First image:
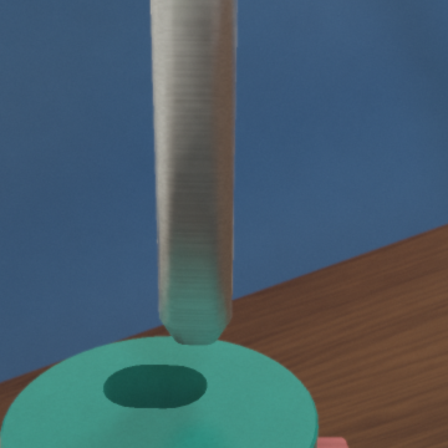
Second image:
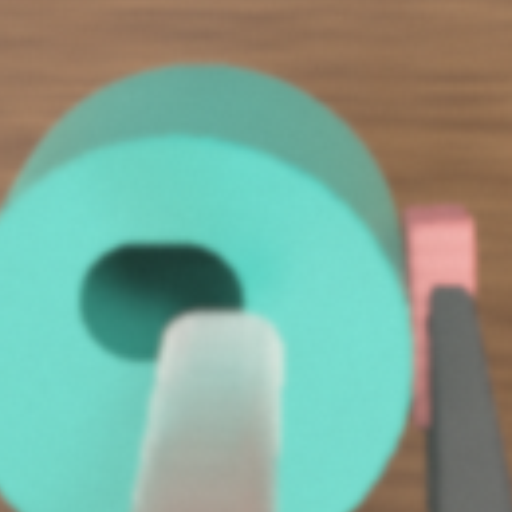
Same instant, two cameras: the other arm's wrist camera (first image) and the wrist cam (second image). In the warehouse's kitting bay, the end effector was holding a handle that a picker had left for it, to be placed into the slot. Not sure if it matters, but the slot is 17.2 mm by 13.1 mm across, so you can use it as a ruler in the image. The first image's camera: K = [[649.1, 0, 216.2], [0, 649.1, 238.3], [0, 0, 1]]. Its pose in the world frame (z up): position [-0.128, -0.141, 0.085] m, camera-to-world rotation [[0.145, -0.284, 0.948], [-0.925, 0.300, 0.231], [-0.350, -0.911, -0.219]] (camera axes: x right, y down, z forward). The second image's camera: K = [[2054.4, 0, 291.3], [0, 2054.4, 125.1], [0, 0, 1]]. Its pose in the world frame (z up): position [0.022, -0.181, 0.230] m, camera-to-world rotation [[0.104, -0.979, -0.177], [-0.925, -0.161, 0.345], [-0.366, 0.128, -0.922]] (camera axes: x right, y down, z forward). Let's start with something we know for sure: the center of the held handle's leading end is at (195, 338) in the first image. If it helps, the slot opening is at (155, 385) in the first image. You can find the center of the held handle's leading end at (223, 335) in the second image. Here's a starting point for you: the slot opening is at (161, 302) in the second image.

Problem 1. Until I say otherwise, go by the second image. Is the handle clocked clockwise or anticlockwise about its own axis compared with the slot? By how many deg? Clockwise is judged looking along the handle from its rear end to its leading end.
0°
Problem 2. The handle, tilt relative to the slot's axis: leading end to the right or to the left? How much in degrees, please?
Left, 1°
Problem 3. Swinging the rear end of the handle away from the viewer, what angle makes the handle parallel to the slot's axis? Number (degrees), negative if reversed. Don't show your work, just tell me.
-1
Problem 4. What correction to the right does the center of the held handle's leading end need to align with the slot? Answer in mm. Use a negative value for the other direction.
-7
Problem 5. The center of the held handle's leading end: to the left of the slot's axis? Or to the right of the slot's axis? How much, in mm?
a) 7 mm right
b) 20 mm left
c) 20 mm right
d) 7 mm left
a
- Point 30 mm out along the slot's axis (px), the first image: (148, 211)
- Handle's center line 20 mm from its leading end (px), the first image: (195, 219)
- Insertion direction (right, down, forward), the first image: [0.00, 0.94, 0.34]
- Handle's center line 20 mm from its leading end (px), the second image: (215, 413)
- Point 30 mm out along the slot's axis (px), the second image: (134, 408)
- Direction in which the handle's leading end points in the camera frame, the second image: [0.01, -0.25, 0.97]
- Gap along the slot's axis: 9 mm
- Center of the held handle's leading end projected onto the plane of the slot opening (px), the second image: (228, 306)
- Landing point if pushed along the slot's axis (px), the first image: (196, 387)
